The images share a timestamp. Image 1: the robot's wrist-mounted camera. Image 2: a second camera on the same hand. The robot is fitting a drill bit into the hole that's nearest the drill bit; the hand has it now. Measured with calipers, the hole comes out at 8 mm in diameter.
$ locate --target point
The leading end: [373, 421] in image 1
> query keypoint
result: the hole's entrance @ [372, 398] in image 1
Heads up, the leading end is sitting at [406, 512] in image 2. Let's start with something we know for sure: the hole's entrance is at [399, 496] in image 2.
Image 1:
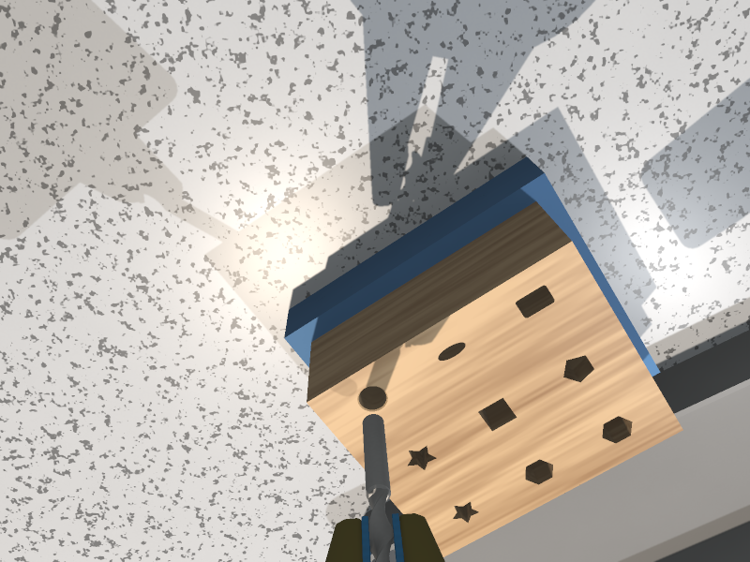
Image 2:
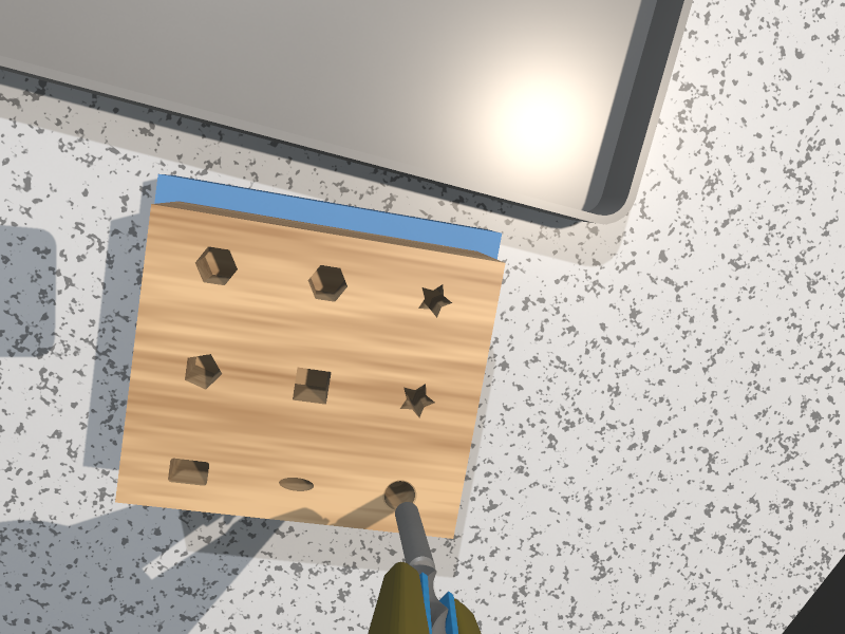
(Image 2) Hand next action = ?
It's lined up and straight, so slide it straight in.
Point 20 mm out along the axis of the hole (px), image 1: [376, 442]
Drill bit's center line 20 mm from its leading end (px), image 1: [376, 470]
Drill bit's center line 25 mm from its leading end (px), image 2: [419, 561]
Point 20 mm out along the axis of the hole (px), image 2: [408, 530]
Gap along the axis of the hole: 10.3 mm
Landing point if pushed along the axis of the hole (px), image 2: [402, 495]
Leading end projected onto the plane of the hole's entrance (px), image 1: [371, 400]

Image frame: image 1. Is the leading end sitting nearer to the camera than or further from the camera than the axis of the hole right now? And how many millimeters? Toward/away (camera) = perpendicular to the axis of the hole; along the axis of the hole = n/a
Further, 0.5 mm
